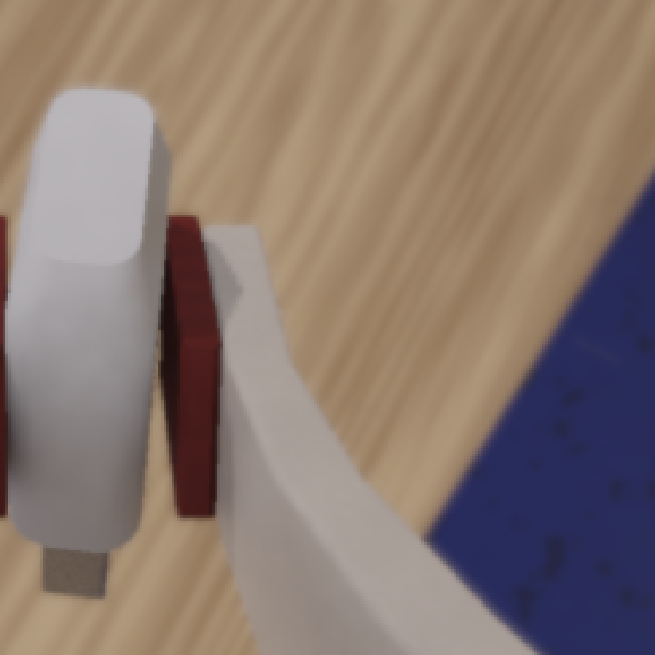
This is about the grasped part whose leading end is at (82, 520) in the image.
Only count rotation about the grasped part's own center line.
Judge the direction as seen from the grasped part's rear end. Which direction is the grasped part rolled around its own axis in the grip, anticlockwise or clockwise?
Clockwise
